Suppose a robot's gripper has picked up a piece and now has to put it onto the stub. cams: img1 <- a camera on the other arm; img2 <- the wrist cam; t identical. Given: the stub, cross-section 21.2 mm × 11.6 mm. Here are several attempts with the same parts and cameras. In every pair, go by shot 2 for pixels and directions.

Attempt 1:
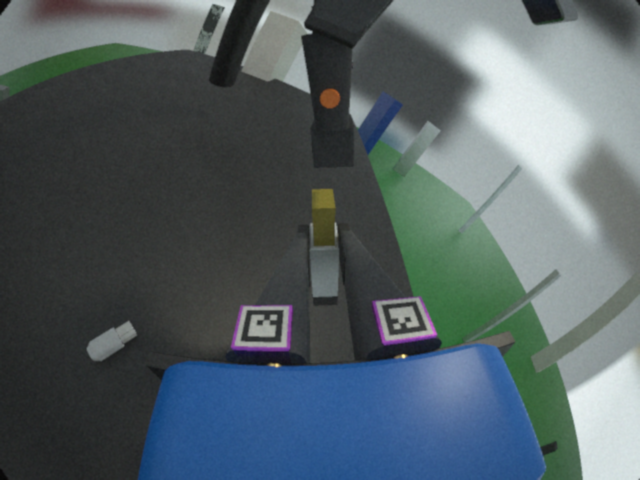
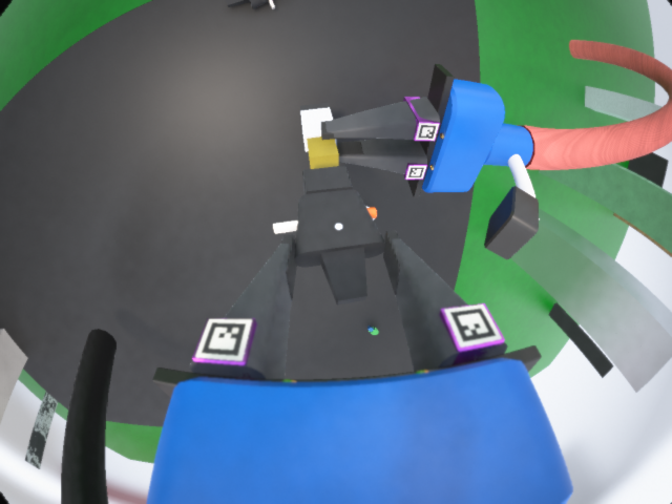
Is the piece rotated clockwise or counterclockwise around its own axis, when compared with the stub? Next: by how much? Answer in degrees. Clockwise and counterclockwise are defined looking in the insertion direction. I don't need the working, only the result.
5° clockwise
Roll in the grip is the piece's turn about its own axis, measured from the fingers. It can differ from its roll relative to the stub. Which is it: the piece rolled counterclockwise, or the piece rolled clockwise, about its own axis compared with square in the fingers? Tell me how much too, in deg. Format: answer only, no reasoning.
5° clockwise
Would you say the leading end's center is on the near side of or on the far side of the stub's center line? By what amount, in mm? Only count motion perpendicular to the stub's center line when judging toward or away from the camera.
6.2 mm to the near side
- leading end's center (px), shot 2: x=324, y=177
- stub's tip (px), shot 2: x=324, y=161

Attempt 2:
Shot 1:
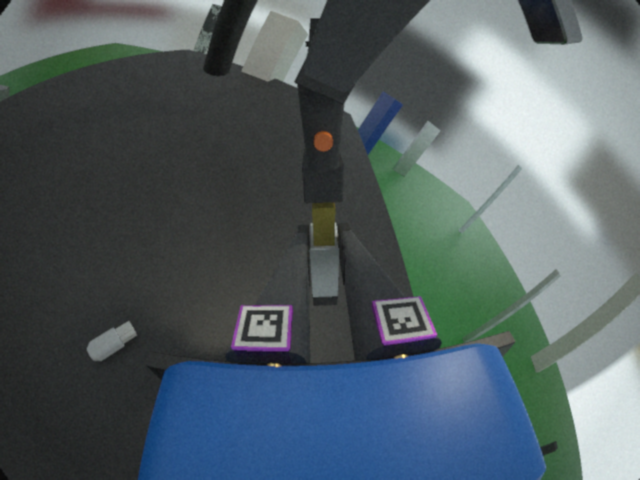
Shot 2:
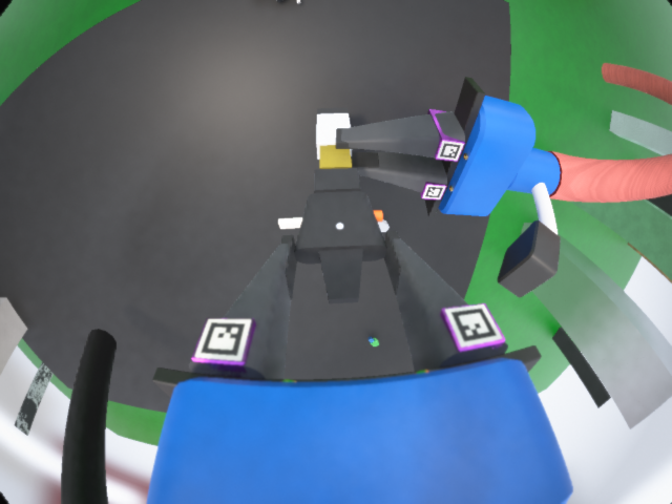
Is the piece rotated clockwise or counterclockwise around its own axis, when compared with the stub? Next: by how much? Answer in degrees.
0°
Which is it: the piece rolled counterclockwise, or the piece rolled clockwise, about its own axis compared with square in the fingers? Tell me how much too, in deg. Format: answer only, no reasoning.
0°
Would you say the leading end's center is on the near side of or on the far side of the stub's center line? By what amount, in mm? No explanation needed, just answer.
0.0 mm
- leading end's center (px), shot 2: x=336, y=178
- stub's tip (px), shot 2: x=335, y=173

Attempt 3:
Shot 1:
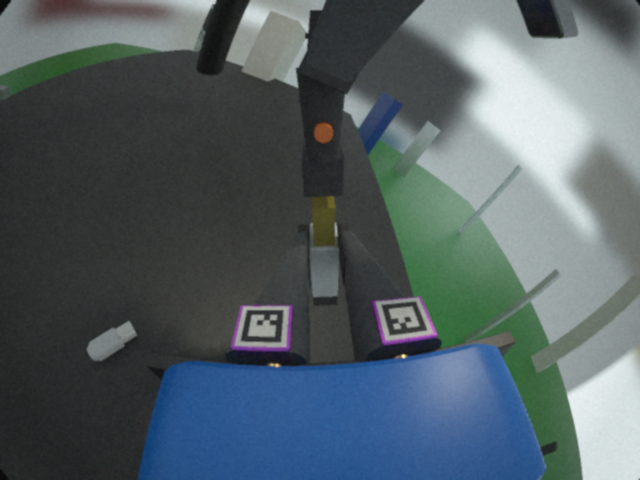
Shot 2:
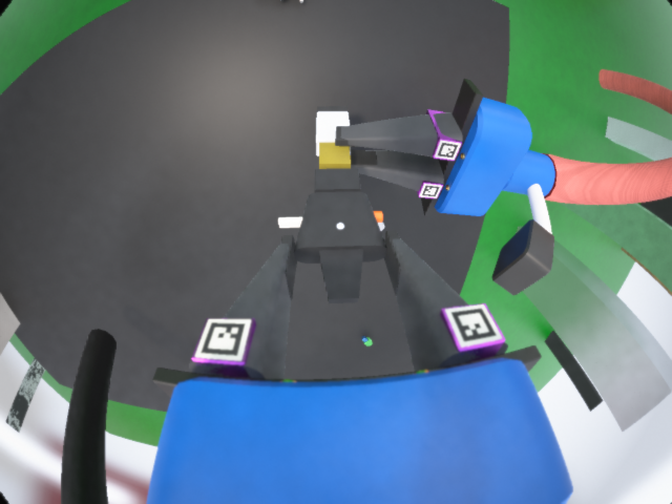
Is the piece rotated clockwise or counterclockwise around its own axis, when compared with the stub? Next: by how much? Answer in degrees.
0°
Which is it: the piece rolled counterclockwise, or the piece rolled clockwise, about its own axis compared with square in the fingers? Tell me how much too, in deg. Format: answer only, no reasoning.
2° clockwise
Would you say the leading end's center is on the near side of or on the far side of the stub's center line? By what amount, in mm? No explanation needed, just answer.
0.1 mm to the near side
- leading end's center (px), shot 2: x=336, y=178
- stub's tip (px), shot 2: x=334, y=169
